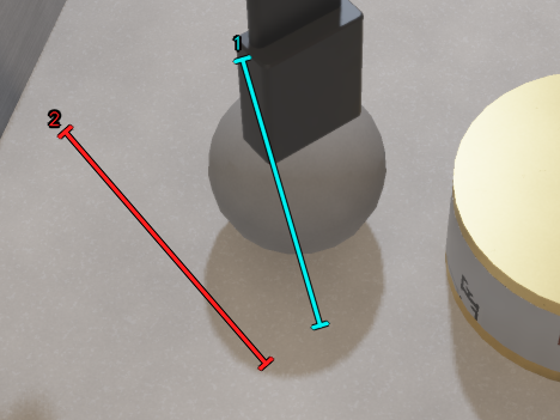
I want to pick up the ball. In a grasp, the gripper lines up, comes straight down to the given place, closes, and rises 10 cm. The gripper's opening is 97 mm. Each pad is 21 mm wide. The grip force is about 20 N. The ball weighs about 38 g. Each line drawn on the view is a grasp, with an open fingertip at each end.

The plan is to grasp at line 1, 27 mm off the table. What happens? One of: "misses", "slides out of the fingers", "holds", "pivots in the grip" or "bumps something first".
holds
